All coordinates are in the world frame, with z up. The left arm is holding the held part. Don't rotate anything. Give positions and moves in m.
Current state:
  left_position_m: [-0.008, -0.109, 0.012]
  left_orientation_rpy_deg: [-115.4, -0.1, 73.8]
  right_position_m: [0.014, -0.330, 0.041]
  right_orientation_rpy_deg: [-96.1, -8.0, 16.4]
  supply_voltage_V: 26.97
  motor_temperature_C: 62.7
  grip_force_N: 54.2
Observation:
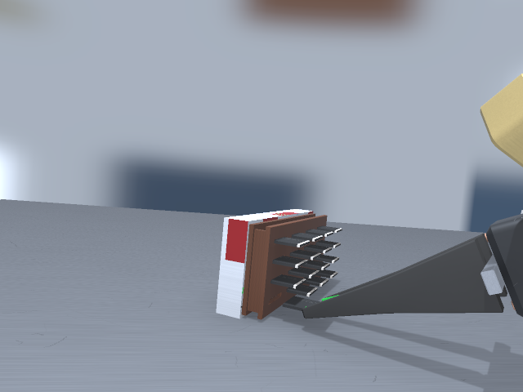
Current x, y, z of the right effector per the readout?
[0.014, -0.330, 0.041]

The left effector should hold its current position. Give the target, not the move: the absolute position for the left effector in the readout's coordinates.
[-0.008, -0.109, 0.012]
